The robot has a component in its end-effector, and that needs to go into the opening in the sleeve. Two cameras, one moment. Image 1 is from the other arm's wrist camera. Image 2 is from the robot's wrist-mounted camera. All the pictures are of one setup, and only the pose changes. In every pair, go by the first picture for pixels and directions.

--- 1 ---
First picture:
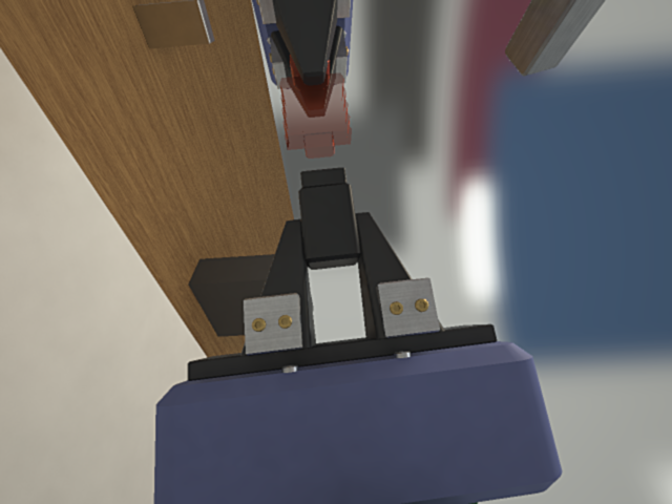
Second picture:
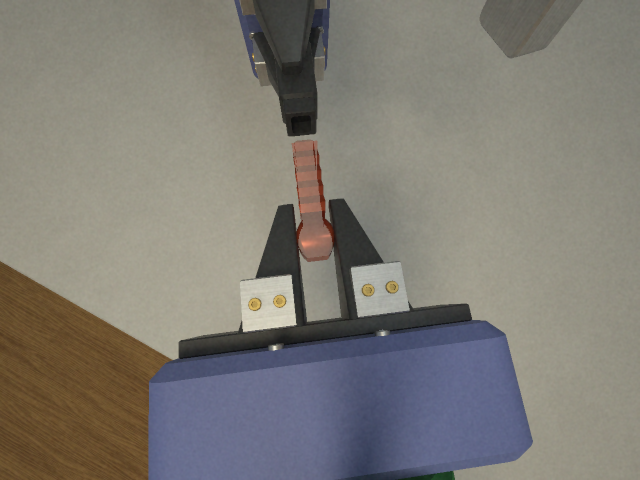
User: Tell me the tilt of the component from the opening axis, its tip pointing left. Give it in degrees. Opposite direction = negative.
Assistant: 0
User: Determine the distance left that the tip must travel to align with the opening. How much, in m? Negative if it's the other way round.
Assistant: 0.0000
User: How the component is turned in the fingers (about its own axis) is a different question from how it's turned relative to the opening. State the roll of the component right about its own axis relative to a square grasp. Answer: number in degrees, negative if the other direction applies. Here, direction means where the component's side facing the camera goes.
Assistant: 0
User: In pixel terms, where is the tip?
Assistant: [320, 152]
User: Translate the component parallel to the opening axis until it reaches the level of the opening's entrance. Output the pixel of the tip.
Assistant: [323, 177]
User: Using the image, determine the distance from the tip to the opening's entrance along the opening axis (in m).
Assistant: 0.0113

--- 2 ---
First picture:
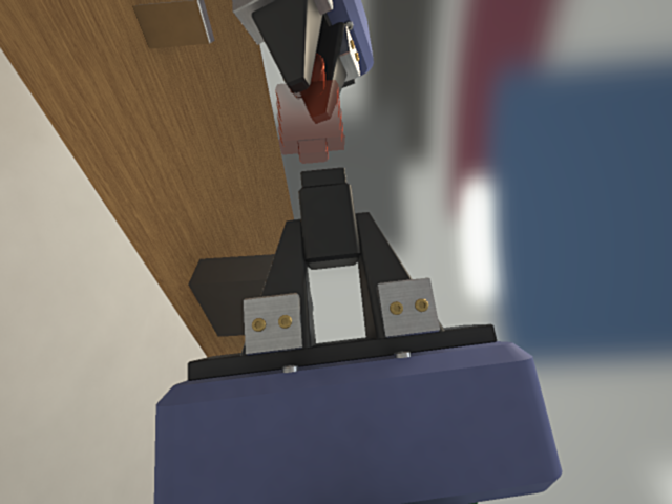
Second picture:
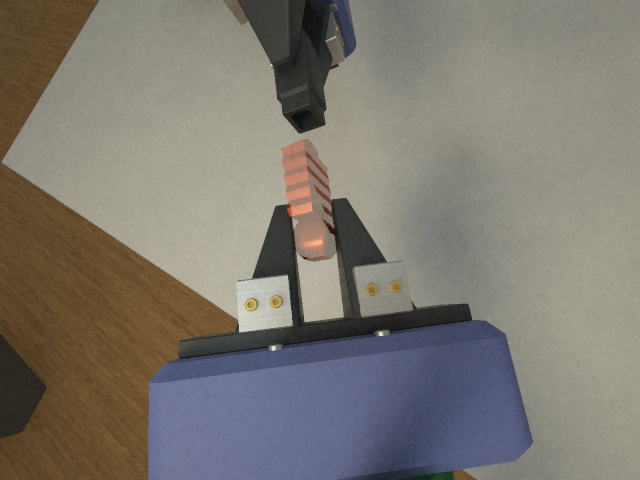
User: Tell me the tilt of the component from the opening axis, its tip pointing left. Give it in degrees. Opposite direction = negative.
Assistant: 1
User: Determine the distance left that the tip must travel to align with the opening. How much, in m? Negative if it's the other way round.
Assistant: -0.0029
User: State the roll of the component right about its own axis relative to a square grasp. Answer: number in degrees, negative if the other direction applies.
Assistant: 22
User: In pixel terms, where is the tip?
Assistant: [313, 157]
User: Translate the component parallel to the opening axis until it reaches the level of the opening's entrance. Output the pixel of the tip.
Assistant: [316, 181]
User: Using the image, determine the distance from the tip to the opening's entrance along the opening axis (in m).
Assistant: 0.0108

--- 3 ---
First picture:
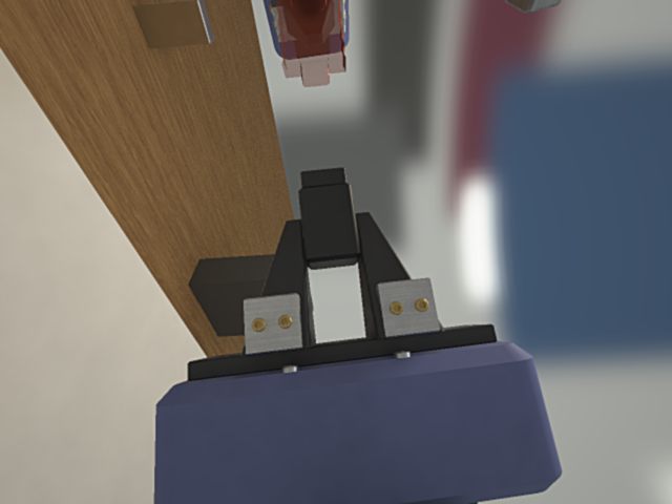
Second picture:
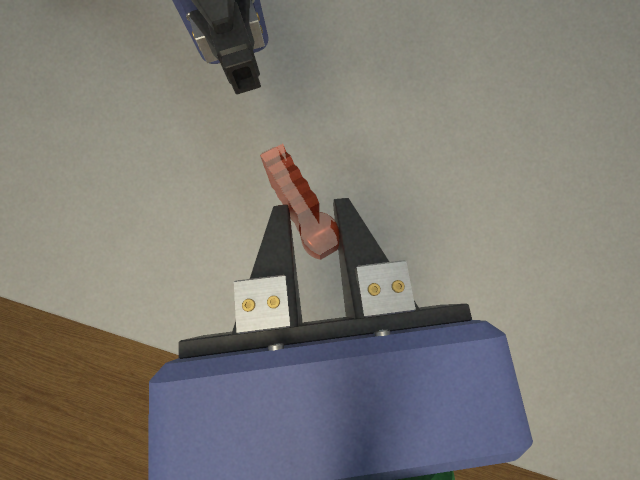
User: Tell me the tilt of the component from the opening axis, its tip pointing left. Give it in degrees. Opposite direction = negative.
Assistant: 2
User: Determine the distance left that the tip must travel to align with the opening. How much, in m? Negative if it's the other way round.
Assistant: 0.0019
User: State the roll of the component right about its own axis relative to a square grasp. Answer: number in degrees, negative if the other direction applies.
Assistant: 1
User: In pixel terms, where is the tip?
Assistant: [316, 81]
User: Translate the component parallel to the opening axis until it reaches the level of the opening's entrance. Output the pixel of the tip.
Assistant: [327, 175]
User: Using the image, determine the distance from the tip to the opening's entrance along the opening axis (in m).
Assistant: 0.0462
